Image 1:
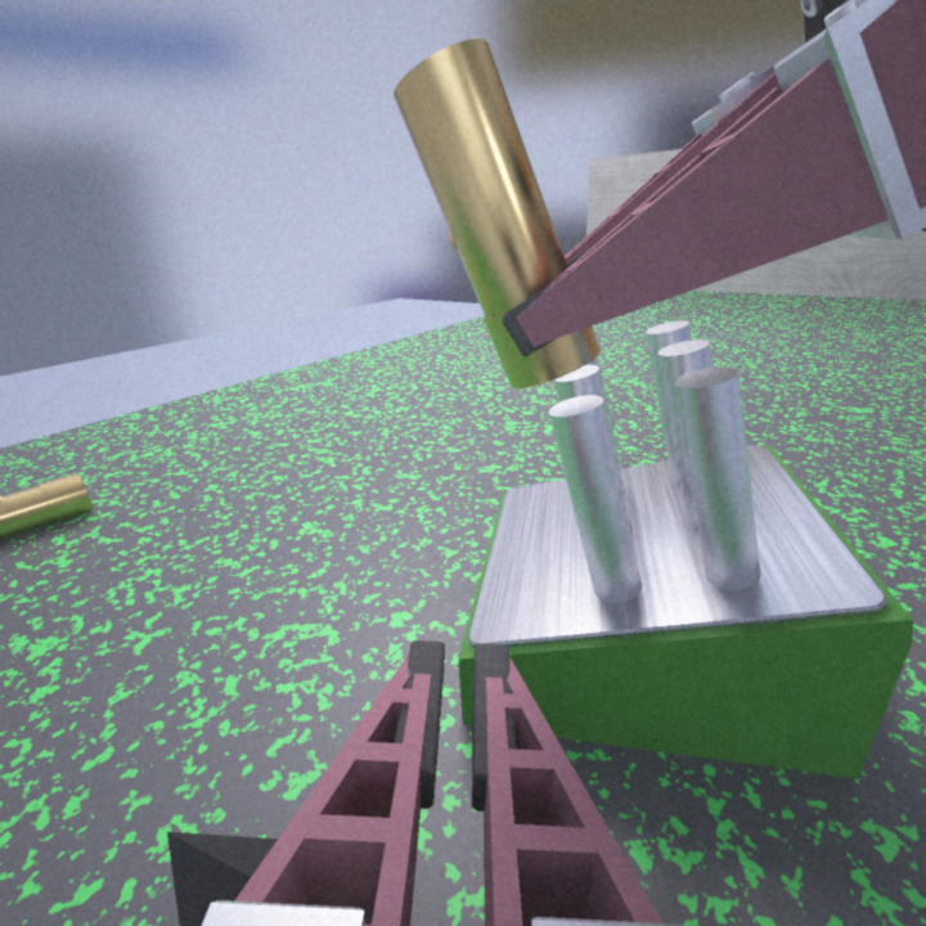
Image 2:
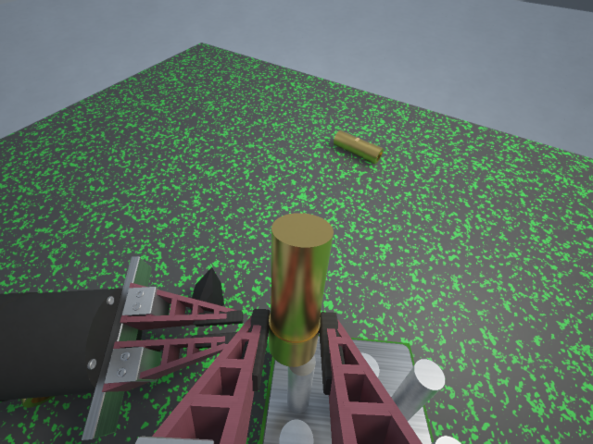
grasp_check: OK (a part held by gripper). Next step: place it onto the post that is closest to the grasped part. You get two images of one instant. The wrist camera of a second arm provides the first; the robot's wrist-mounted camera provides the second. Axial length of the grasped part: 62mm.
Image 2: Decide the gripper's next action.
Swing the part's rear end 8° towards the camera, pivoting on its leading end. Shift the part 5 mm right and 2 mm towards the camera. Then slide it straight on.
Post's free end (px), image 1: (575, 405)
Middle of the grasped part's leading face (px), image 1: (555, 368)
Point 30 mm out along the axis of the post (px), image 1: (546, 279)
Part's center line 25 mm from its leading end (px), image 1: (513, 260)
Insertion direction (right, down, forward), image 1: [0.29, 0.89, 0.36]
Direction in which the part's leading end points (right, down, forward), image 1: [0.41, 0.86, 0.30]
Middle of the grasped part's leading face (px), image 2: (292, 343)
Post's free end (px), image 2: (301, 360)
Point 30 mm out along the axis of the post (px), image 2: (304, 327)
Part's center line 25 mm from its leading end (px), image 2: (295, 305)
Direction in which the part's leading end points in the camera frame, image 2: [-0.06, 0.85, 0.53]
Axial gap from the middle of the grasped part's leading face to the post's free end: 11 mm
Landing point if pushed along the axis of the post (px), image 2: (292, 354)
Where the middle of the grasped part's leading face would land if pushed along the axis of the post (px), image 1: (565, 414)
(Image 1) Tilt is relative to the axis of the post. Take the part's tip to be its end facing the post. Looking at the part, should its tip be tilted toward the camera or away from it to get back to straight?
away
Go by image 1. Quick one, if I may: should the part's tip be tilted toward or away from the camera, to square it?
Away
